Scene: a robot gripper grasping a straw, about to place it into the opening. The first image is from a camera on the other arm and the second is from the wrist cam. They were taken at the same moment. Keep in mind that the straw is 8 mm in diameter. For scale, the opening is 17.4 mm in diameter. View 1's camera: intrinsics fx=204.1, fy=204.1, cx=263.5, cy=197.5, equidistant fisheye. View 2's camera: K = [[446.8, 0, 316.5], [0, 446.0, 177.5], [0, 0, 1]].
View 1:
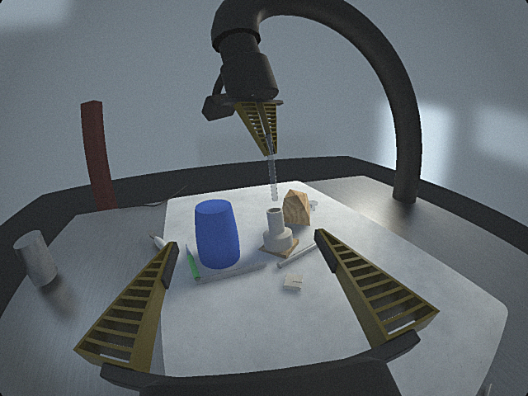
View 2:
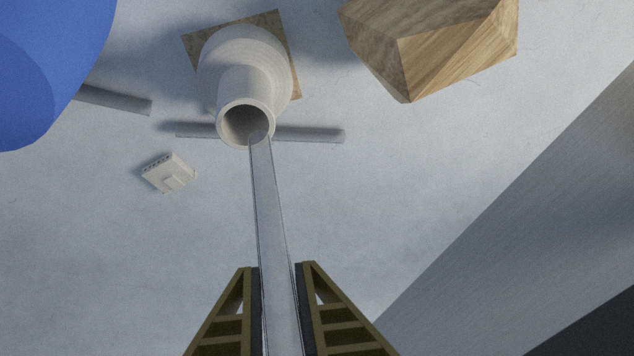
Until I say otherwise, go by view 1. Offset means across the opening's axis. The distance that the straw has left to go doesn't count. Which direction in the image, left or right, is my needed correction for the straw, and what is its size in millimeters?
Left, 2.8 mm

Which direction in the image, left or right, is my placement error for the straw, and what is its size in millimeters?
Right, 2.8 mm

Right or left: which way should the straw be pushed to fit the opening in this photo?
It should be pushed to the left.

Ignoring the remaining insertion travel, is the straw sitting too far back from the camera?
Yes.

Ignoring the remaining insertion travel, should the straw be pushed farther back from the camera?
No.

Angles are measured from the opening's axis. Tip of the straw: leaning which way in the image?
Left
